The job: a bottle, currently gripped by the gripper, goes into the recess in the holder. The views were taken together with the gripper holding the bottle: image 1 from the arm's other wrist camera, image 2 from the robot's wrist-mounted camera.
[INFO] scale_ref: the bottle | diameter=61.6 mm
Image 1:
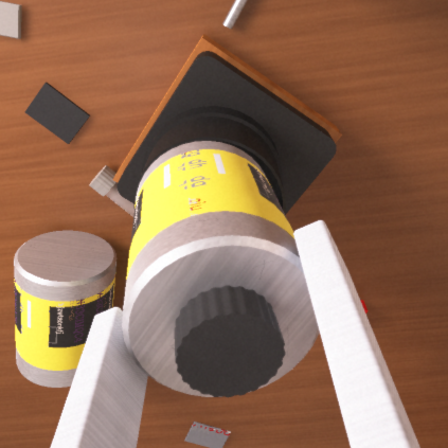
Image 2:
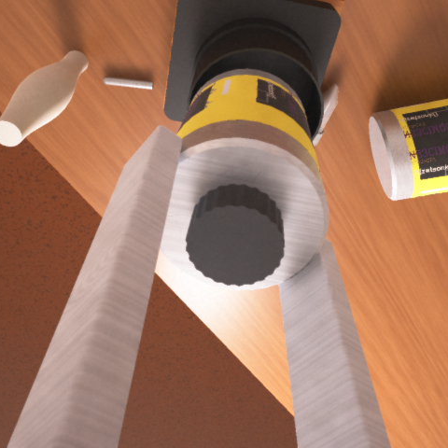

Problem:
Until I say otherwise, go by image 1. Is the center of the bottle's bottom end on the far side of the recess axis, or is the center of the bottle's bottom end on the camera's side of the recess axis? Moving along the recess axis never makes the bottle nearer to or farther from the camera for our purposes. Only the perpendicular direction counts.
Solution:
camera's side
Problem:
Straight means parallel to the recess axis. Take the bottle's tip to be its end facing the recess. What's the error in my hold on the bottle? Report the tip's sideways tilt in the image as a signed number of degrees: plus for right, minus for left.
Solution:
-7°
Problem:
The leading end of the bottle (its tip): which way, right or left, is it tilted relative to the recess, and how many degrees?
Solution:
Left, 7°
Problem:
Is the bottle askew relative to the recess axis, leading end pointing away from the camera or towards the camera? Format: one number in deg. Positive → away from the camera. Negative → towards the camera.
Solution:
0
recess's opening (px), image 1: [209, 209]
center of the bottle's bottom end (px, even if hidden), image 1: [203, 203]
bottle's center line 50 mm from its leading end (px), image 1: [214, 264]
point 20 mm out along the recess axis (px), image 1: [208, 230]
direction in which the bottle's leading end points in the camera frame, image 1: [-0.11, -0.42, 0.90]
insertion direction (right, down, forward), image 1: [0.02, -0.41, 0.91]
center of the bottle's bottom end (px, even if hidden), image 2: [246, 124]
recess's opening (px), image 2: [254, 113]
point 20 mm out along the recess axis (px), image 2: [255, 132]
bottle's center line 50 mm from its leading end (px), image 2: [241, 173]
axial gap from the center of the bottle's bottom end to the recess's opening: 5 mm
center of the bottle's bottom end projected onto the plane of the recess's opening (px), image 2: [246, 120]
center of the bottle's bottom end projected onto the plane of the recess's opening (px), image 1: [204, 198]
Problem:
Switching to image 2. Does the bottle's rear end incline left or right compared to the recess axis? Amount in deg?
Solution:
left, 2°
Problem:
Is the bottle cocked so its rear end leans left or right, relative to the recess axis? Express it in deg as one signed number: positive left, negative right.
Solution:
+2
